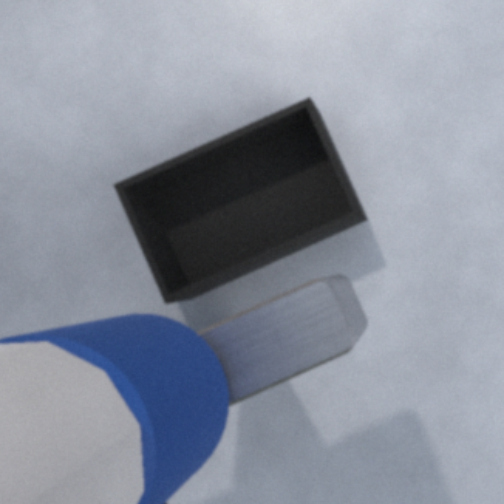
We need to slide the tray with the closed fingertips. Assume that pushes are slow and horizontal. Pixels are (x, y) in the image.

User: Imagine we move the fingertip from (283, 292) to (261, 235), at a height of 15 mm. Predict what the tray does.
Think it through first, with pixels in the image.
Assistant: In the image, it goes mostly up.
The center of mass is at (249, 203).
The push's line passes through the center of mass.
Pushing up, through the center of mass, slides it with almost no turn.
Answer: It slides along with almost no turn.
